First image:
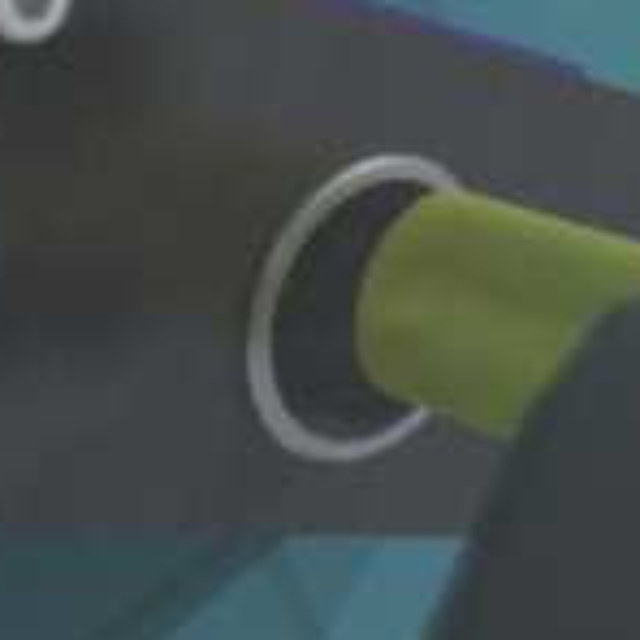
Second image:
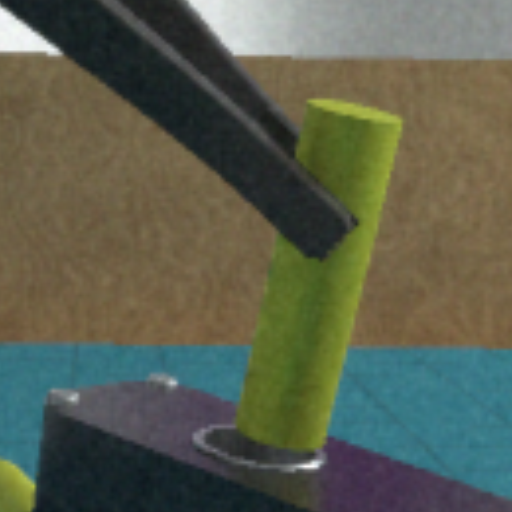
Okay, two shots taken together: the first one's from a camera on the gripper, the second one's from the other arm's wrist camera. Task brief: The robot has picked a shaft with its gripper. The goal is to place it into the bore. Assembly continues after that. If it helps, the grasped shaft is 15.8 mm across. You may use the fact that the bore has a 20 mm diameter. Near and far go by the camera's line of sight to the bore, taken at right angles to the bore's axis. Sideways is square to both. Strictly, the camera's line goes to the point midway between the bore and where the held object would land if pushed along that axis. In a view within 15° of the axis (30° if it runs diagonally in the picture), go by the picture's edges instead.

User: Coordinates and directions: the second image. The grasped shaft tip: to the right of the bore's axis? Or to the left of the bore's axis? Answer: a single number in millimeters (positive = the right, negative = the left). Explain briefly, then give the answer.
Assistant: Tip at (279, 432), bore at (259, 445)
Gap along the axis ≈ 2.7 mm
Pushed straight in, it lands at (276, 447)
Its miss has a component of 17.8 px to the right
Scale that way ≈ 5.83 px/mm
Offset = 17.8 / 5.83 = 3.1 mm
=> 3.1
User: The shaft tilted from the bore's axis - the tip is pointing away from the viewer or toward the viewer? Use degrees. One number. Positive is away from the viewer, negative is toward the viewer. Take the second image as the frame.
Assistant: 3
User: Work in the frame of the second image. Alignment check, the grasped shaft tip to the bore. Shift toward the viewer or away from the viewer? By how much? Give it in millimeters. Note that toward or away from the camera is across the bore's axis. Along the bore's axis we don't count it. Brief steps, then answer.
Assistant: The second image: tip at (279, 432), bore at (259, 445)
The first image: tip at (431, 293), bore at (377, 310)
Let g be the gap along the axis, d the offset away from the second image's camera, and s the offset to the right in the second image
s ≈ 3.1 mm
In the second image it looks 2.7 mm out along the axis: 0.96 g + 0.27 d = 2.7
In the first image it looks -2.4 mm across the axis (down is positive): -0.72 d - 0.7 s = -2.4
Solving: g = 2.7 mm, d = 0.3 mm
=> toward, 0.3 mm
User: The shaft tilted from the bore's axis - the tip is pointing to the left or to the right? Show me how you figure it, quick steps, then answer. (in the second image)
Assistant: Tip at (279, 432)
50 mm back along its center line: (347, 144)
If it were straight, that would be at (324, 139)
The difference has a component of 22.9 px to the right
At about 6.16 px/mm, that's 22.9 / 6.16 = 3.7 mm
Its back end leans asin(3.7 / 50) = 4° that way, so its tip points to the left
=> left
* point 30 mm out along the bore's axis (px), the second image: (285, 273)
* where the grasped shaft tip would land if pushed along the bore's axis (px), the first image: (406, 285)
